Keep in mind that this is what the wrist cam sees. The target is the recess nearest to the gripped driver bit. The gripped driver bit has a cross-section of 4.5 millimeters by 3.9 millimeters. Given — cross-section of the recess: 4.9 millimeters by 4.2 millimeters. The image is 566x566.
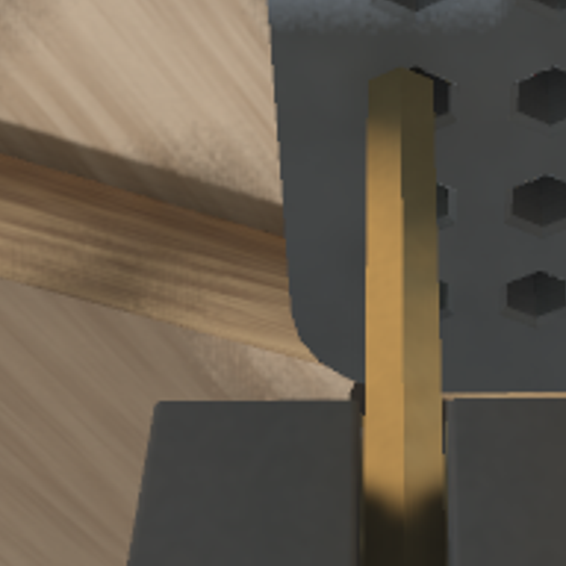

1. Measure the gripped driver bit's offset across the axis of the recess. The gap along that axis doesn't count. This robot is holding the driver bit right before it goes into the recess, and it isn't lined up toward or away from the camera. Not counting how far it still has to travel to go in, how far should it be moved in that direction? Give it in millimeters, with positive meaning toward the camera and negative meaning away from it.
-1.1 mm
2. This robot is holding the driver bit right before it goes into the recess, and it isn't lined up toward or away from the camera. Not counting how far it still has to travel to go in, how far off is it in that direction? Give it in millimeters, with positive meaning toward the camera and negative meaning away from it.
+1.1 mm
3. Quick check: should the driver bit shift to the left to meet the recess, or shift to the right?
It should shift to the right.
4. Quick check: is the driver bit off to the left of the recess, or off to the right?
It's off to the left.
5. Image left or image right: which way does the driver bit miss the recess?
Image left
